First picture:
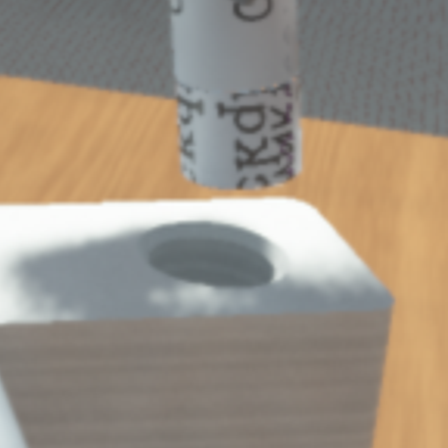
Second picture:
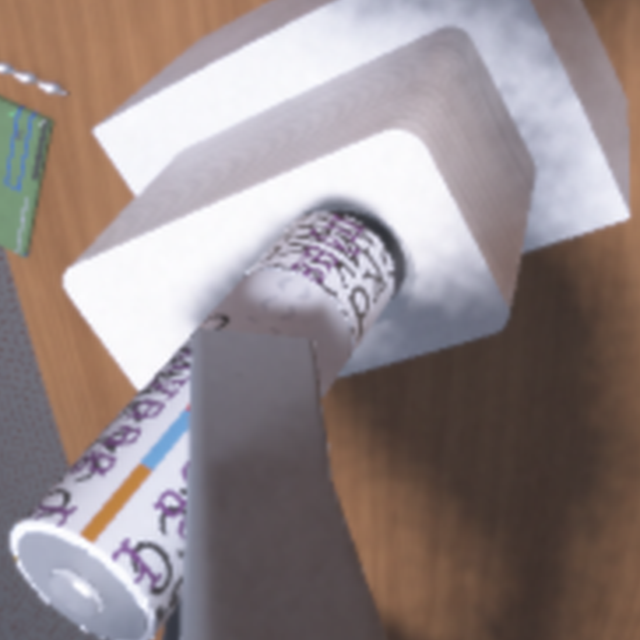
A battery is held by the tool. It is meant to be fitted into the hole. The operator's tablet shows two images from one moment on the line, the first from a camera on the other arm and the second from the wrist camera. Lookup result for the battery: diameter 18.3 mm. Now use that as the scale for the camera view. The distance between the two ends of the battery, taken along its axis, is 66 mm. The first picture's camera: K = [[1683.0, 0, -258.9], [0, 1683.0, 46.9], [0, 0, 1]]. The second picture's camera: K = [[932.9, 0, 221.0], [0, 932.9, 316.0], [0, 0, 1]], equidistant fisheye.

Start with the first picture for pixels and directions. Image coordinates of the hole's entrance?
(212, 253)
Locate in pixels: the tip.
(240, 169)
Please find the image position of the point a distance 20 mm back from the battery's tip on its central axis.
(235, 48)
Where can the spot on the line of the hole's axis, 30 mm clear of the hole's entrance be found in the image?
(232, 72)
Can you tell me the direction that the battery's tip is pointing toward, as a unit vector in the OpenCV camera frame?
[0.13, 0.95, 0.29]
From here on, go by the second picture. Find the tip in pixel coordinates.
(337, 265)
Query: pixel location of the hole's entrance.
(346, 267)
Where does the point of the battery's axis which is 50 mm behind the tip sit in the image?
(156, 494)
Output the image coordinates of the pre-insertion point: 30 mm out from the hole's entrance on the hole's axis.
(289, 381)
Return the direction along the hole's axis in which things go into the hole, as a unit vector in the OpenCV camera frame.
[0.36, -0.56, 0.74]
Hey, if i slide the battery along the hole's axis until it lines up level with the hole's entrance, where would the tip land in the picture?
(357, 227)
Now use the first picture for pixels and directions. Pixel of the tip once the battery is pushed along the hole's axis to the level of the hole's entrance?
(233, 235)
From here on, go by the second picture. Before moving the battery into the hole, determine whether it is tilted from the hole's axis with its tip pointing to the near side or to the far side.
Near side
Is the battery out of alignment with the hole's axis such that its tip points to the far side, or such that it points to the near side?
Near side
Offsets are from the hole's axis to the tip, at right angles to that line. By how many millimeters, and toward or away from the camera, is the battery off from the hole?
7.9 mm toward the camera.
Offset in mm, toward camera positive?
7.9 mm
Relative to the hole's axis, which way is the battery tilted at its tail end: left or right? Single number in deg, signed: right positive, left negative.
-7
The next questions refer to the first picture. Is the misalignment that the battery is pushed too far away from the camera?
Yes
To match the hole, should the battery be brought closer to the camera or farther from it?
Closer
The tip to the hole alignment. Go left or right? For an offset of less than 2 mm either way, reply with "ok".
Left
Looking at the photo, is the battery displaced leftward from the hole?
No
